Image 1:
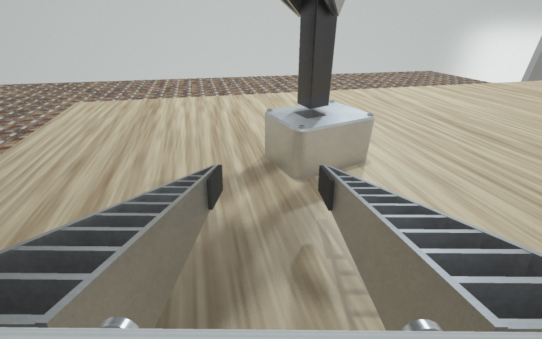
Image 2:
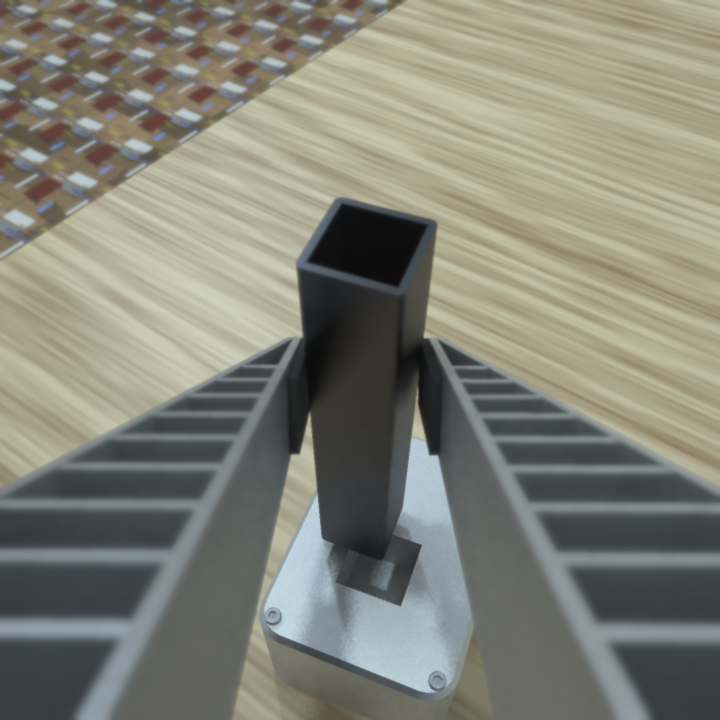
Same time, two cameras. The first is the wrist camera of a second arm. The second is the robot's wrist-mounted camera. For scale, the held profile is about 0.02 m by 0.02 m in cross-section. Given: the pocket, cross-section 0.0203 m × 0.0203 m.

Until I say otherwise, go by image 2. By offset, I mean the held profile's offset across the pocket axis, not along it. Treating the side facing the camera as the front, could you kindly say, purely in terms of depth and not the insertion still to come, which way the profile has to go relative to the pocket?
Toward the front
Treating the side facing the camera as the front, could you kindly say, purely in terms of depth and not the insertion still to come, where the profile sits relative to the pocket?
Behind it
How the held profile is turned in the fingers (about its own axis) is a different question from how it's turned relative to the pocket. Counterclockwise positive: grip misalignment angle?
-20°
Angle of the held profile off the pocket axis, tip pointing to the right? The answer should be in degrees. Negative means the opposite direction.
0
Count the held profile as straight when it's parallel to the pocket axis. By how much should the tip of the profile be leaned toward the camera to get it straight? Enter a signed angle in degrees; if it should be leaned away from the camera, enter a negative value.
3°
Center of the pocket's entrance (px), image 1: (309, 113)
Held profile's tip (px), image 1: (312, 104)
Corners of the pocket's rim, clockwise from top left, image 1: (292, 112), (312, 109), (327, 115), (306, 118)
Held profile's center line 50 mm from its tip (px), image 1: (317, 39)
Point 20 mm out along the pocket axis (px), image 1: (311, 89)
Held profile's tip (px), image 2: (362, 520)
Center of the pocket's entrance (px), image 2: (379, 563)
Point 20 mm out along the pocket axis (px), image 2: (381, 532)
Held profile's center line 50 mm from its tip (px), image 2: (364, 433)
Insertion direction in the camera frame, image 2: [0.00, 0.65, 0.76]
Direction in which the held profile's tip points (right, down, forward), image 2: [-0.01, 0.61, 0.79]
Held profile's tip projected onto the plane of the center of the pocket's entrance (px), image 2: (362, 528)
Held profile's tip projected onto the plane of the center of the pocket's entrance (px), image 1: (312, 109)
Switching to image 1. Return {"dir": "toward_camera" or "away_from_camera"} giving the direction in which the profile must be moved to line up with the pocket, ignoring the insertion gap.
{"dir": "toward_camera"}
